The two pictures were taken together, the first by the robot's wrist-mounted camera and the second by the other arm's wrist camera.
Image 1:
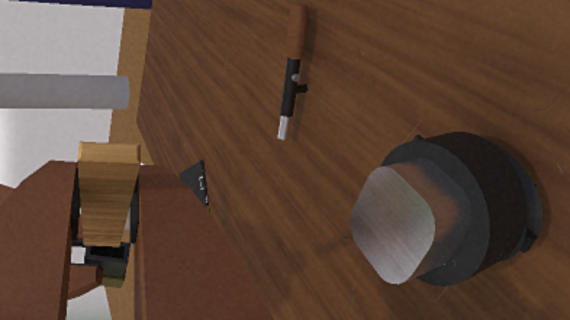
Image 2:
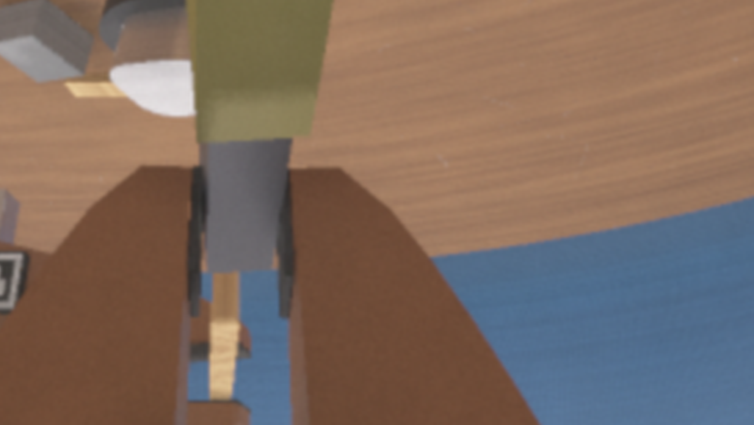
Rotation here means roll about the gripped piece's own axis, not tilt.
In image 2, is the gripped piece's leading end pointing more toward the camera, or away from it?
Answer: toward

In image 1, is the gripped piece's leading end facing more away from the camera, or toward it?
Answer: away
